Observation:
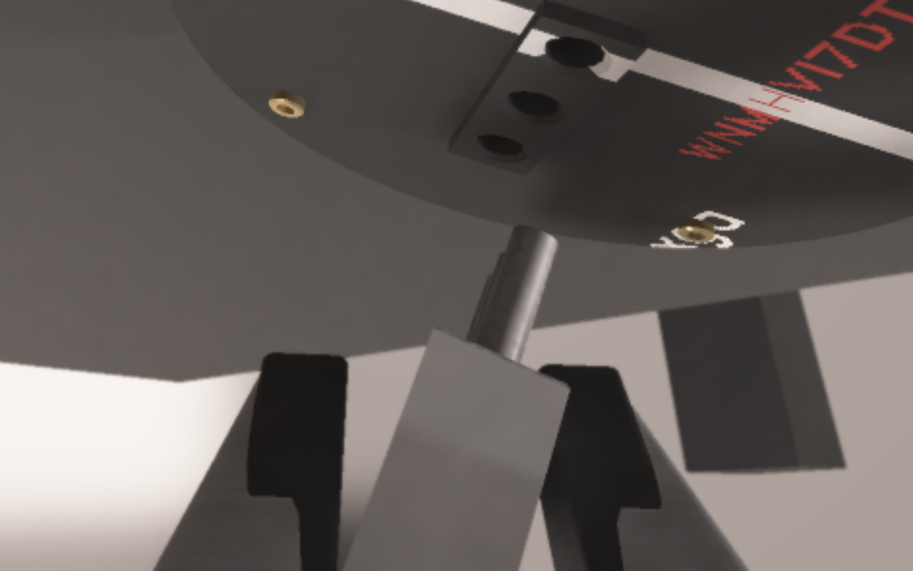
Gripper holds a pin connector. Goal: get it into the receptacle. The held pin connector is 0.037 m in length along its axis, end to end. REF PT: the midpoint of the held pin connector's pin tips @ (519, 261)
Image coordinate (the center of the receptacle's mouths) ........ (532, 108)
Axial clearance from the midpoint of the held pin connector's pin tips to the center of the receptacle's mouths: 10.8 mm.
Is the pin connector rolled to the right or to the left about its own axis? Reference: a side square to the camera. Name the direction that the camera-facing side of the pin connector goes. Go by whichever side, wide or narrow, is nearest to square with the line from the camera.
Right
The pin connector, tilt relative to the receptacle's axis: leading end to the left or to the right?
Right
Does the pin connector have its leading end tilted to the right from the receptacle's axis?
Yes
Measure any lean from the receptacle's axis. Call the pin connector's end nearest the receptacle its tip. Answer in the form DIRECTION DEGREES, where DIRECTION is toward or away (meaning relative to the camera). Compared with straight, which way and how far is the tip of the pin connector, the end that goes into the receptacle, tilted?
toward 3
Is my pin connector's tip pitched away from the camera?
No.
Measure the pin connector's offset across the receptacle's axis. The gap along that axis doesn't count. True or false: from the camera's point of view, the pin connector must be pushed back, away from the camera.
False
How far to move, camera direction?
17.0 mm toward the camera.
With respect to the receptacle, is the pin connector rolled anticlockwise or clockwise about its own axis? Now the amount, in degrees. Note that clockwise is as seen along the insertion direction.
9 degrees anticlockwise
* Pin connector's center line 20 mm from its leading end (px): (457, 443)
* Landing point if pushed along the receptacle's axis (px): (532, 175)
